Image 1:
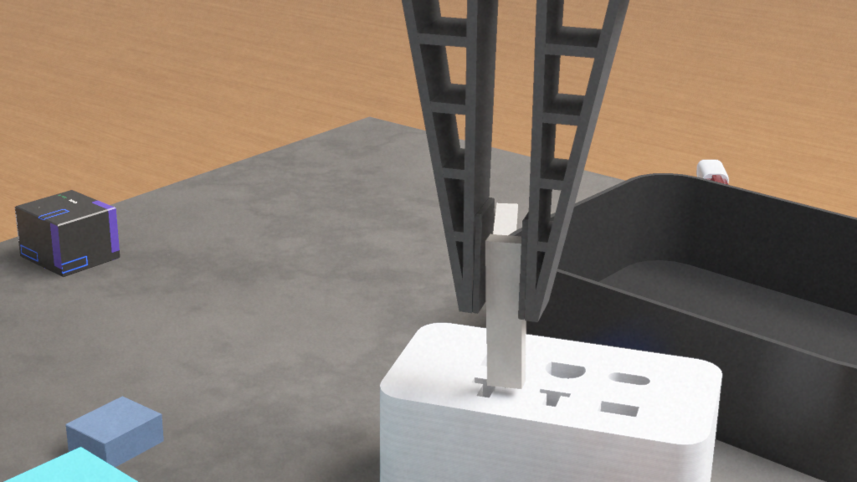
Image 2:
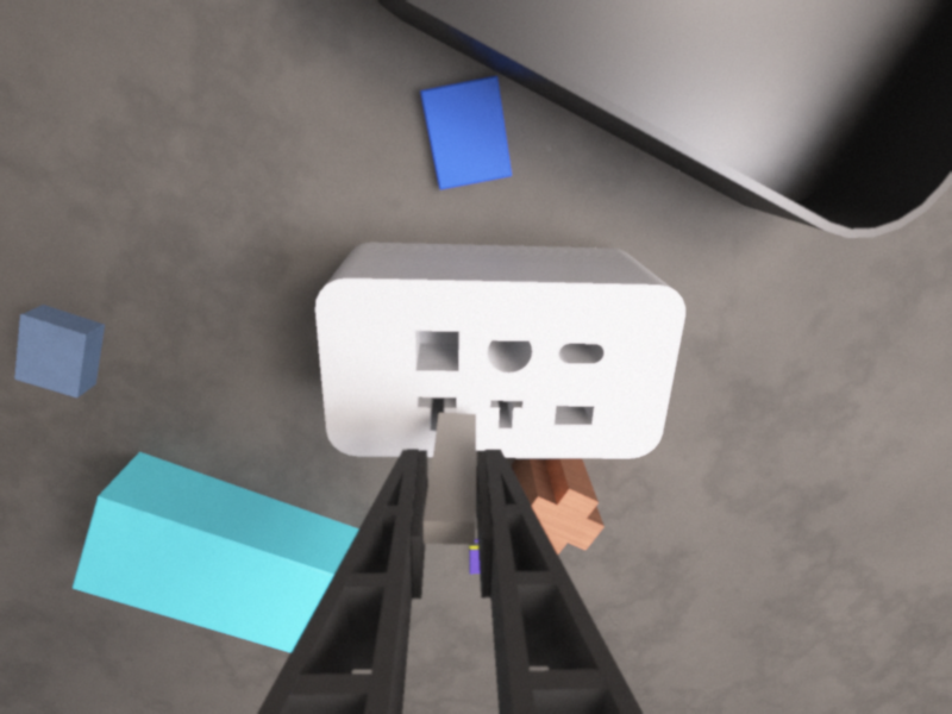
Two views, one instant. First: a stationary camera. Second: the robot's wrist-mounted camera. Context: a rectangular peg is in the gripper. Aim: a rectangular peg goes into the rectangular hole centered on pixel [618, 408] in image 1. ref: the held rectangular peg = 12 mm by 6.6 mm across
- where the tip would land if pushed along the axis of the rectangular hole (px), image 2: (457, 416)
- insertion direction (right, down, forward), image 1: [-0.01, 0.93, 0.38]
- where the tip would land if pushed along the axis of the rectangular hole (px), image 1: (506, 392)
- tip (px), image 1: (506, 383)
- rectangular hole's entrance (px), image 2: (574, 415)

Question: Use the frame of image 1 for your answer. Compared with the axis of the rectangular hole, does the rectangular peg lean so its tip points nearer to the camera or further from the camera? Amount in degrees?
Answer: nearer, 1 degree

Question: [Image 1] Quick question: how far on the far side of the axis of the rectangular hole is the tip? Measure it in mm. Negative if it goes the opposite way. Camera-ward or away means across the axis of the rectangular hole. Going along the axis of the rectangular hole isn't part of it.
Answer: +5.9
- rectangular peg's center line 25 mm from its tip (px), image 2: (454, 466)
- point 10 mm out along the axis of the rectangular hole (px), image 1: (620, 382)
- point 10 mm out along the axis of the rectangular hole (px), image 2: (580, 431)

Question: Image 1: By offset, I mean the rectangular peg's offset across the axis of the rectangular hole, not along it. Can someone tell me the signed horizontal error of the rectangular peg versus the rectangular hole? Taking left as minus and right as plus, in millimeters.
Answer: -37.8 mm
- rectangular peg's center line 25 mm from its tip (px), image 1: (506, 315)
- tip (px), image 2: (457, 422)

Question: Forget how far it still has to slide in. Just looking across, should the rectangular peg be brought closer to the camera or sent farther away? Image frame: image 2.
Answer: farther away

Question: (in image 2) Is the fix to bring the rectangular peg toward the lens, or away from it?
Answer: Away from the lens, 8.2 mm.

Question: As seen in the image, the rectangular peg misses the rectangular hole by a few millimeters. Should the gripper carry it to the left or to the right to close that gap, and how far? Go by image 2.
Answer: To the right, 37.3 mm

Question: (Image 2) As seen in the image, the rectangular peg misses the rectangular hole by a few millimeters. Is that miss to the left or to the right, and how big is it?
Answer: To the left, 37.3 mm
